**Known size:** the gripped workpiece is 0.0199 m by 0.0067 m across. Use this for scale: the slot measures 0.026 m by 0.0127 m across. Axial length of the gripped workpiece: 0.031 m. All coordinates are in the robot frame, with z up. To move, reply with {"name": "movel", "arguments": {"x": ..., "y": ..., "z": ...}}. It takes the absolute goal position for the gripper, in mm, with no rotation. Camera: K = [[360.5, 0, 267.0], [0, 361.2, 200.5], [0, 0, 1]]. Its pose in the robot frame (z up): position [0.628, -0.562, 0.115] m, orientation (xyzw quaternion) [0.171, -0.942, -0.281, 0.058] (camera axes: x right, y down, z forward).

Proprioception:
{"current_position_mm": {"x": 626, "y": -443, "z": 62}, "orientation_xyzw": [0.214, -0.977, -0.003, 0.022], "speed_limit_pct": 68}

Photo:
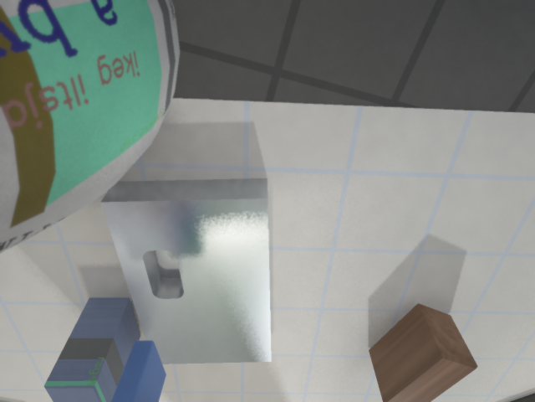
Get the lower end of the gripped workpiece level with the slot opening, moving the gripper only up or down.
{"name": "movel", "arguments": {"x": 626, "y": -443, "z": 34}}
